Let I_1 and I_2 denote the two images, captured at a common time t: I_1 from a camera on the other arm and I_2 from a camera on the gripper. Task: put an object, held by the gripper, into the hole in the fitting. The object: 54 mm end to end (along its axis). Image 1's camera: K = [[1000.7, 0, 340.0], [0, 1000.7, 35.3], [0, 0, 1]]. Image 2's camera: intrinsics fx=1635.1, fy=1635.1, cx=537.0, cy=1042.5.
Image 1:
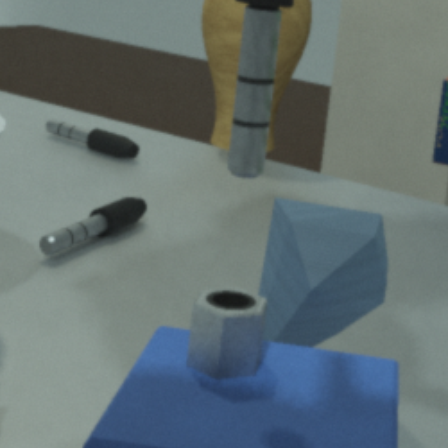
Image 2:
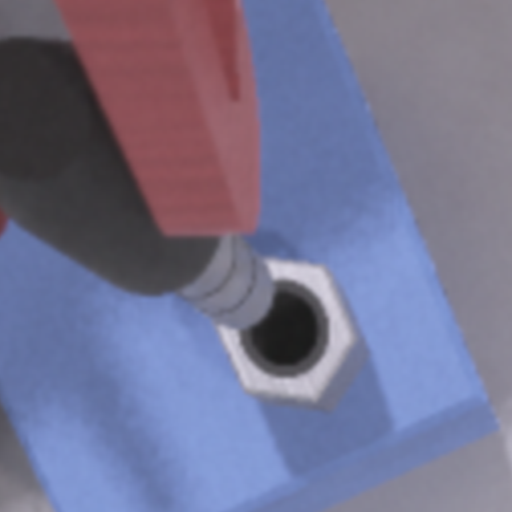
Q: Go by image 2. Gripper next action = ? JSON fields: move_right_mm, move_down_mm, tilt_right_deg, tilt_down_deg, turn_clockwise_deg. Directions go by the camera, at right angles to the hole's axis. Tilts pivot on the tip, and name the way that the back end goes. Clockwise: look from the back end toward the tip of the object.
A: {"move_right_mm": 0.0, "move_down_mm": 0.1, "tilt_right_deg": 0, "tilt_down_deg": 0, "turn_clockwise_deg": 0}
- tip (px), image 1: (245, 174)
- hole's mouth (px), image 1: (231, 300)
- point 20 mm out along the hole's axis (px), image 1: (243, 190)
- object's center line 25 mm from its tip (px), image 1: (260, 32)
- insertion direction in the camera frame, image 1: [-0.12, 0.99, 0.11]
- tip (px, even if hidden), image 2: (236, 288)
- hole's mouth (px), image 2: (283, 329)
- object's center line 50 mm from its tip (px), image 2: (52, 132)
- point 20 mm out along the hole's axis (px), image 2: (243, 295)
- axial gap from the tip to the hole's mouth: 22.8 mm
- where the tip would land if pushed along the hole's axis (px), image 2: (283, 327)
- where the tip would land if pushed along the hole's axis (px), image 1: (230, 300)
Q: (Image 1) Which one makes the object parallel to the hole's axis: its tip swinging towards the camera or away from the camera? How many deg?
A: 0°
